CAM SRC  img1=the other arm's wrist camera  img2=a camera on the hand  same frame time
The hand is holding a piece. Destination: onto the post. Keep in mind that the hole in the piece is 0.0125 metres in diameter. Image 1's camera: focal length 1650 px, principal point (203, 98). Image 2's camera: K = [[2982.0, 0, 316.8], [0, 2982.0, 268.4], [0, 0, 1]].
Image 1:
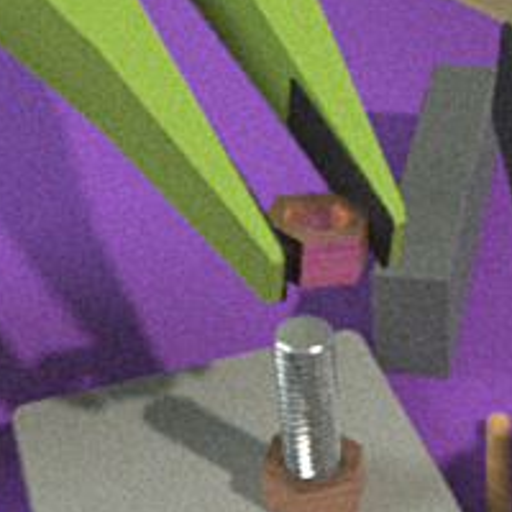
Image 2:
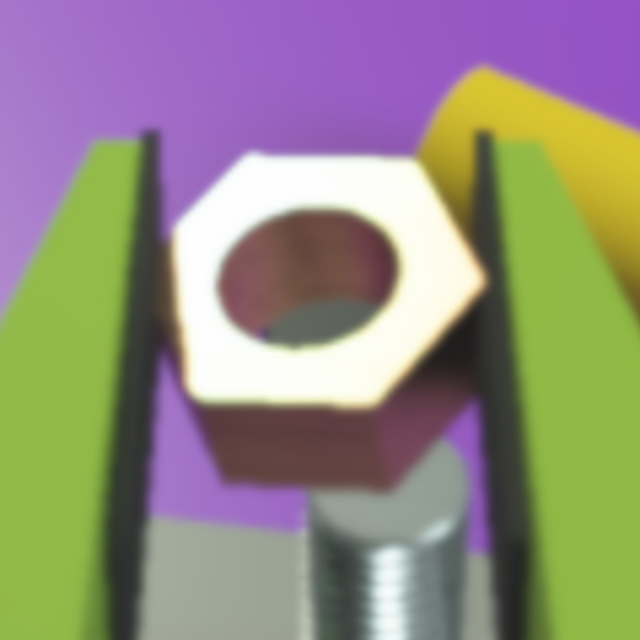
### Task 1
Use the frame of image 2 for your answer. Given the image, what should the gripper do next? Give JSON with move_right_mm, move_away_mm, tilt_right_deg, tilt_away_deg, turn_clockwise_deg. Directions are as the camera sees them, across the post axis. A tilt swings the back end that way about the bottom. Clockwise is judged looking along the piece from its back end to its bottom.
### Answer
{"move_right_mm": 4.1, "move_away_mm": 2.5, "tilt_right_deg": 8, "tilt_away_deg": 3, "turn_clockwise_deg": 0}
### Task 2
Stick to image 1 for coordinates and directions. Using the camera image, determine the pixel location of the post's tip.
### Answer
(303, 333)
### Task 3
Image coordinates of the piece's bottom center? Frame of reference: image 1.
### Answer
(313, 262)
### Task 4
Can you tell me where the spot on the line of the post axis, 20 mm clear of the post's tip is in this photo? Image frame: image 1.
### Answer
(298, 249)
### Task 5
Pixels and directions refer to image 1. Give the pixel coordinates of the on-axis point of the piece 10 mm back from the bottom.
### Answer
(316, 216)
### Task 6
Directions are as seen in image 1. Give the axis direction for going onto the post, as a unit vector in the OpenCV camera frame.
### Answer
[0.08, 0.87, 0.49]
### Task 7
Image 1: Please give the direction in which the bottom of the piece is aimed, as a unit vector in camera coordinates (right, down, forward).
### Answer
[-0.03, 0.92, 0.40]
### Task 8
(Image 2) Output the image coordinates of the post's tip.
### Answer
(388, 479)
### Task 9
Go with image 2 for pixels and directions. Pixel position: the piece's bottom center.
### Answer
(329, 373)
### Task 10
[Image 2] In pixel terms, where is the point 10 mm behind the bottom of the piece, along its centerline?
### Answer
(307, 277)
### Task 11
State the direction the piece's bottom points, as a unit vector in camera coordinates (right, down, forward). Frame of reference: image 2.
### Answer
[0.14, 0.63, 0.76]
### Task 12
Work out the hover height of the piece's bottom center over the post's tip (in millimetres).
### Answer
14.1 mm
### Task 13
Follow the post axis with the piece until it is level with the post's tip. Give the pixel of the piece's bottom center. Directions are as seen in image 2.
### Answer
(329, 507)
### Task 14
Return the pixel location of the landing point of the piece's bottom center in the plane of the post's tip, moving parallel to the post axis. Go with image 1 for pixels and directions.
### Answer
(317, 320)
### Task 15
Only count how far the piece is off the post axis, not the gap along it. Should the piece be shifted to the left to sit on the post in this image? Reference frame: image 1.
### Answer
Yes
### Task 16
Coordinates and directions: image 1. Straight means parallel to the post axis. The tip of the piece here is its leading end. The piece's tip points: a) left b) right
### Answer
a
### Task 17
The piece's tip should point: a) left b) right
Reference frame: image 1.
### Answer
b
